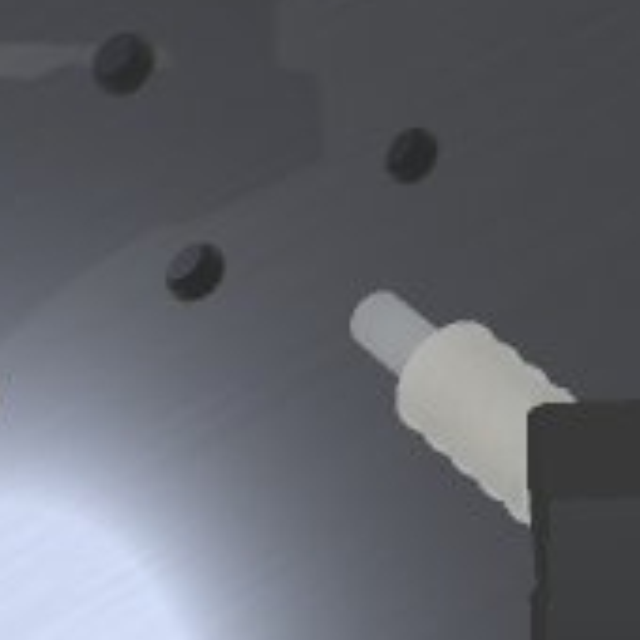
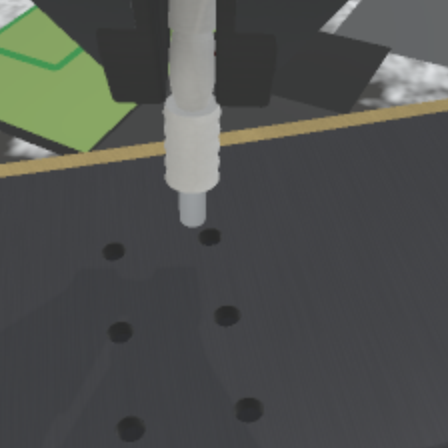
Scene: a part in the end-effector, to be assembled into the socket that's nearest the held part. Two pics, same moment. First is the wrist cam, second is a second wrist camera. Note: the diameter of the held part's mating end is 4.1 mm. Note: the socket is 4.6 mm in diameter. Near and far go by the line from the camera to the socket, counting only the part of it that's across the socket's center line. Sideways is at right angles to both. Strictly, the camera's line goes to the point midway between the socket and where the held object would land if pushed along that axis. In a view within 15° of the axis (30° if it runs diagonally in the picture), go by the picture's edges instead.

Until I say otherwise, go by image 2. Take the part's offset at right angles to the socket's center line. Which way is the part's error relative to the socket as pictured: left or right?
Left
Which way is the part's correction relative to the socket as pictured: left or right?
Right
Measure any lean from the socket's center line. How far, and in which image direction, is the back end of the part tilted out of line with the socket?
6° to the right
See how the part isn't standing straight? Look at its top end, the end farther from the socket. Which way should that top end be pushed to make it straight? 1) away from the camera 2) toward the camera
2
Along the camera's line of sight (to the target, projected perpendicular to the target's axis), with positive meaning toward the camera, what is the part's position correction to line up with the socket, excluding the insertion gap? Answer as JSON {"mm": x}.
{"mm": 5}
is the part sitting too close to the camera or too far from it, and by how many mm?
too far from the camera, 5 mm
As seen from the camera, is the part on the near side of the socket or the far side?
far
